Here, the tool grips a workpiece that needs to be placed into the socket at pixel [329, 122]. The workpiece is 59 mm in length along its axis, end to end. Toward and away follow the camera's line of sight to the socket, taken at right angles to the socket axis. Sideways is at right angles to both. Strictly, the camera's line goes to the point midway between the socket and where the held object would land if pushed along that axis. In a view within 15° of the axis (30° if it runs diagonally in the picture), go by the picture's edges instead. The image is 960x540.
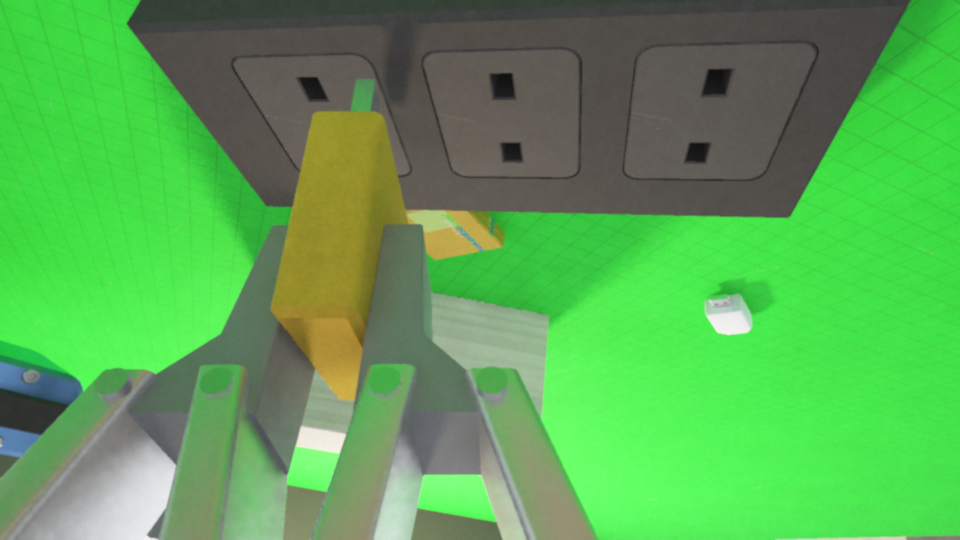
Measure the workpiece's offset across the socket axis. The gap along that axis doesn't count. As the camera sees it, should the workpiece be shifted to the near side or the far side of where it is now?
the far side
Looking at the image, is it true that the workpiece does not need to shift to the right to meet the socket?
Yes
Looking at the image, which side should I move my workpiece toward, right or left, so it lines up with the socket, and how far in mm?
Left, 10.8 mm
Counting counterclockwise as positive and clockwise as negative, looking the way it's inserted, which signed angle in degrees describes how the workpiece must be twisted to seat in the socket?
6.5°
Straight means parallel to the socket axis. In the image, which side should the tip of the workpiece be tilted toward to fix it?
Right
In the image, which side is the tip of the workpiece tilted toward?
Left
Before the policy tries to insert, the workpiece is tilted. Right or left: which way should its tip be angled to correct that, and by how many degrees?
Right, 5.0 degrees
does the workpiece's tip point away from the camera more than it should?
yes
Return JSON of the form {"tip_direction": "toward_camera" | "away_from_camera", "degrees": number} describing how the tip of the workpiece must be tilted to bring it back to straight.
{"tip_direction": "toward_camera", "degrees": 2.7}
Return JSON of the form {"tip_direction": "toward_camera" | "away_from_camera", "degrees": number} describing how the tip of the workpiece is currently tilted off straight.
{"tip_direction": "away_from_camera", "degrees": 2.7}
